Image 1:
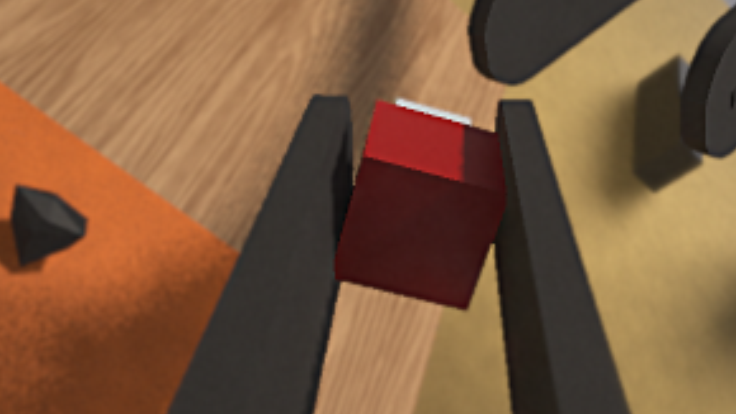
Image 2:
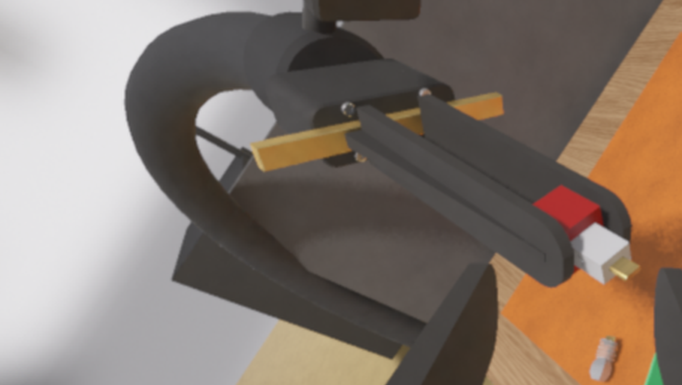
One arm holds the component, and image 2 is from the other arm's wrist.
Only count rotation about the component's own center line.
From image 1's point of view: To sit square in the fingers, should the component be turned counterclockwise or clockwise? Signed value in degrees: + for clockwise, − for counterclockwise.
-14.9
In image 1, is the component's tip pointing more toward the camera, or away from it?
away
